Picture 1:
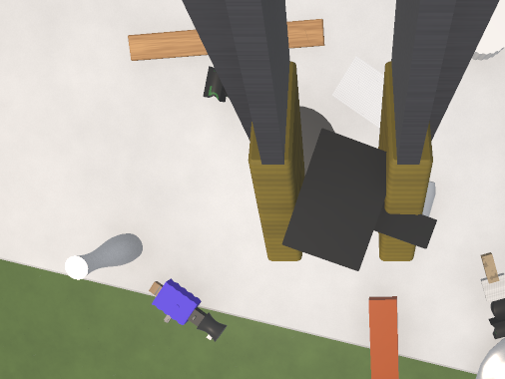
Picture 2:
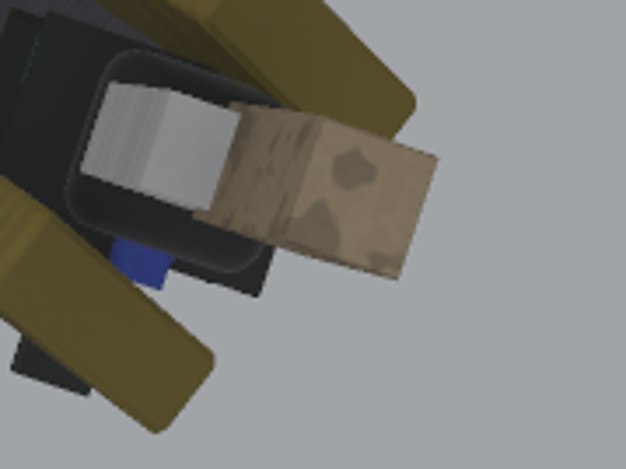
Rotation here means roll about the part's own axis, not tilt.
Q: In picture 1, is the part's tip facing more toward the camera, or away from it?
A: away

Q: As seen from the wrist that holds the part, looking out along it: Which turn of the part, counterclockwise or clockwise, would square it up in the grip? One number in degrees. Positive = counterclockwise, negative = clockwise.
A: 20

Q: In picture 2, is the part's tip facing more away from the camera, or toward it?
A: toward

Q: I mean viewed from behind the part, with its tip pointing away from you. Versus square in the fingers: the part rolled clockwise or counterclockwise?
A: clockwise

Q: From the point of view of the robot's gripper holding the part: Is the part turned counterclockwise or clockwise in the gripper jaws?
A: clockwise

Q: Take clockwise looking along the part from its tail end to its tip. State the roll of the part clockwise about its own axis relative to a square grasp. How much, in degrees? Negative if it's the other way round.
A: 20
